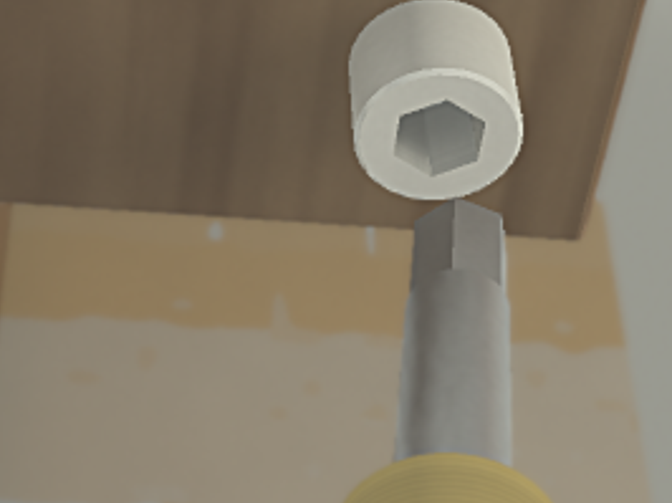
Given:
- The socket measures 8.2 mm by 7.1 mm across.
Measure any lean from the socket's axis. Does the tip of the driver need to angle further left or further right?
Further left
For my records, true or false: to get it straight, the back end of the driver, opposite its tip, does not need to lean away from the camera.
False
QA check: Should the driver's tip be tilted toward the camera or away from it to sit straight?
The tip should be tilted 9° toward the camera.
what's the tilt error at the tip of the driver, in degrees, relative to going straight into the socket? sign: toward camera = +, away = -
-9°
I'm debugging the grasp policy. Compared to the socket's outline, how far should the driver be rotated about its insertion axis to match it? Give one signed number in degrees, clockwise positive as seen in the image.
15°
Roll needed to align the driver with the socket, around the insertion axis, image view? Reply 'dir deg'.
cw 15
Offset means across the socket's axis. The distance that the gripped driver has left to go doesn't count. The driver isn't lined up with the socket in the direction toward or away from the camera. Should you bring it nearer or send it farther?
Farther
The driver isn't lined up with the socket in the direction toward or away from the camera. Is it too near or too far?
Too near
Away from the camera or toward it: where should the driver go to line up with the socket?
Away from it
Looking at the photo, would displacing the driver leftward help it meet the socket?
Yes
